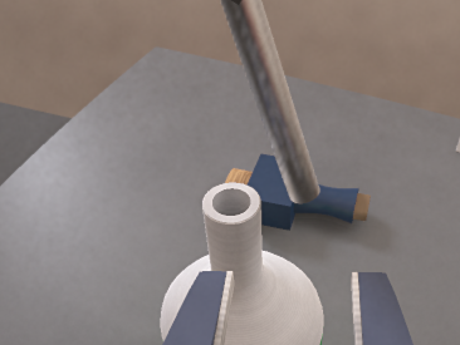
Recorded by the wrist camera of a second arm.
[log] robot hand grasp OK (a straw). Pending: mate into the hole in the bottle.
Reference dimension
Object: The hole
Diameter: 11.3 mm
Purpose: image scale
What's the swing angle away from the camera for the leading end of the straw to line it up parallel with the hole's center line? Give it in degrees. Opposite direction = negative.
4
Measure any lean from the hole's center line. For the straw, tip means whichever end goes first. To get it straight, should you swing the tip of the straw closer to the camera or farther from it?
farther
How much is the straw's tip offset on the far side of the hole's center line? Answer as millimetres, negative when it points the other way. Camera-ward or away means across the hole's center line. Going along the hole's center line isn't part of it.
2
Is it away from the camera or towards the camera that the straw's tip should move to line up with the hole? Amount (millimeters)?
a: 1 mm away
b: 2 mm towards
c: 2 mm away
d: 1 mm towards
b
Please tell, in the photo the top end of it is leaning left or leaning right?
left
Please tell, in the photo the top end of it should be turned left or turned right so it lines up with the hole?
right
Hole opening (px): [231, 201]
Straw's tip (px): [304, 192]
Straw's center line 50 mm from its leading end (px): [253, 39]
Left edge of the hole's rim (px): [212, 201]
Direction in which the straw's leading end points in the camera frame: [0.23, 0.77, 0.59]
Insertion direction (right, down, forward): [-0.06, 0.76, 0.65]
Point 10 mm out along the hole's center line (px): [229, 176]
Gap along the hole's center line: 2 mm
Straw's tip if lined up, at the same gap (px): [231, 197]
